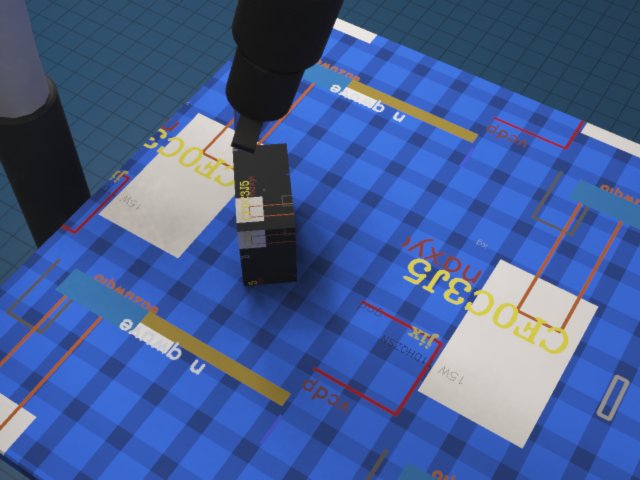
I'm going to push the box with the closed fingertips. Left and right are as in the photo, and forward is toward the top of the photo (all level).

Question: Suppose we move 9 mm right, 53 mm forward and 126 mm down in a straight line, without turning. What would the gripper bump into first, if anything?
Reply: The box
